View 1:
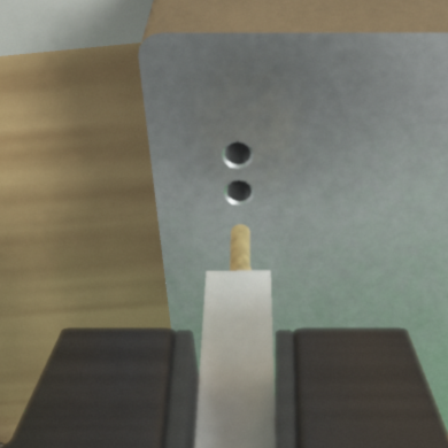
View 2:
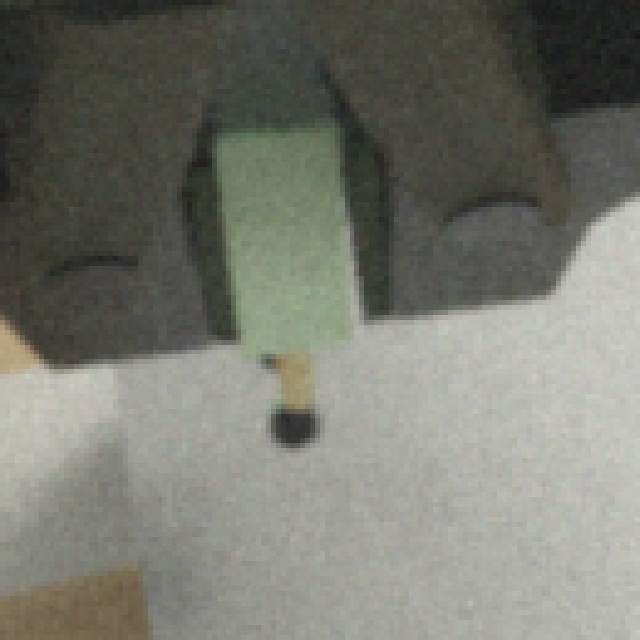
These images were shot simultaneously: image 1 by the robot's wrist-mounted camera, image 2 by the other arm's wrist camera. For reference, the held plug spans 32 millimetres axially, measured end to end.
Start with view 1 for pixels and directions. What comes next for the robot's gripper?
Move the held plug 1 mm left and 4 mm closer to the camera. Then slide it straight in.
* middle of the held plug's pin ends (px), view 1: [241, 250]
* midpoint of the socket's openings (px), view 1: [238, 174]
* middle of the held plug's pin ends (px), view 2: [292, 353]
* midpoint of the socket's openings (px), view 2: [287, 384]
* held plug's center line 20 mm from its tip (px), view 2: [273, 163]
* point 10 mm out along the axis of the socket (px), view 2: [274, 297]
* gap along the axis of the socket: 10 mm
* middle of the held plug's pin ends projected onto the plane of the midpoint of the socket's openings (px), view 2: [304, 436]
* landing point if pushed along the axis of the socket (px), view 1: [243, 199]
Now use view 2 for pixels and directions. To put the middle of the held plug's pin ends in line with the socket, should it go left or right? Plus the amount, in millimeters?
1 mm left
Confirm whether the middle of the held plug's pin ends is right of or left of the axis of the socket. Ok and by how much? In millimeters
1 mm right
